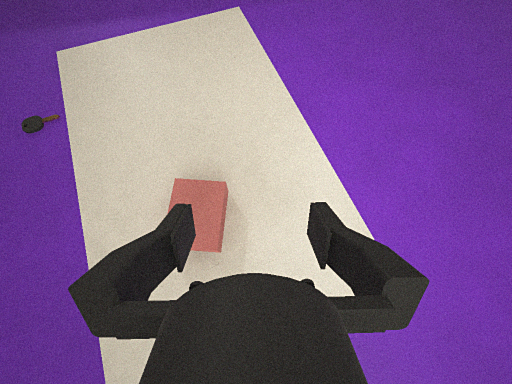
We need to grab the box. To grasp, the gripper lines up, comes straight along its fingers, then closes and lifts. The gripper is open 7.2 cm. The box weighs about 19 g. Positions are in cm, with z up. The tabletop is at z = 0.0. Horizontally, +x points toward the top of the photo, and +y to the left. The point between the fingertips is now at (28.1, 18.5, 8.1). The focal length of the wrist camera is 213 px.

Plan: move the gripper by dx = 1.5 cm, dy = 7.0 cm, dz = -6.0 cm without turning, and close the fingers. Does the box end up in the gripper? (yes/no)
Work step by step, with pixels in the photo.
Open fingertips: (135, 216) and (214, 215)
Their height above the table: 2.1 cm
Way in: a finger hits the box at (219, 236).
Answer: no

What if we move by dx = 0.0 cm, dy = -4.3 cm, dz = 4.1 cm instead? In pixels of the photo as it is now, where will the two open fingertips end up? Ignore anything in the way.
(266, 201) and (425, 199)

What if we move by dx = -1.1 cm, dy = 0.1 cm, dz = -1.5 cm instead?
(196, 240) and (302, 239)

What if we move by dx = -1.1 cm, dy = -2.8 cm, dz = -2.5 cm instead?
(240, 242) and (340, 241)
